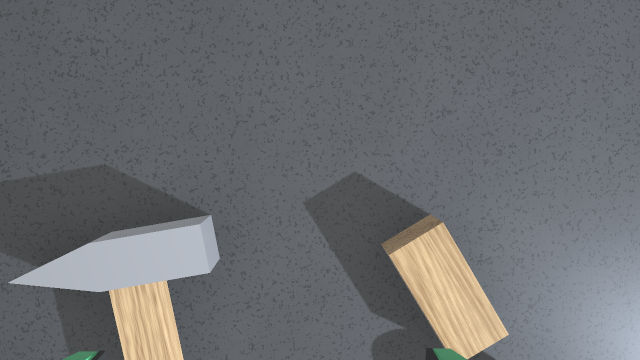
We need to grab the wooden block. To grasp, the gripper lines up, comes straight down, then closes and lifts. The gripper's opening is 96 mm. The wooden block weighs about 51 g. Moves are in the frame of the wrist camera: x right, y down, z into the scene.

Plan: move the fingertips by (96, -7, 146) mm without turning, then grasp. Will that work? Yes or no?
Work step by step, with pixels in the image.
Open fingertips: (369, 251) and (515, 251)
Their height above the table: 11 mm
Way in: clear.
The fingers overlap it by 15 mm from their tips.
Width at the pads: 44 mm
Once gripped, the pads press on it about 25° from head-on.
Weight: about 51 g
Center of mass: (442, 287), 28 mm horizontally from the middle of where it's gripped
The pads can hold that.
Answer: Yes

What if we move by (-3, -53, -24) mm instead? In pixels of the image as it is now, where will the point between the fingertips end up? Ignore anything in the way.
(246, 183)

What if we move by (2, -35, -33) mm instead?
(258, 262)
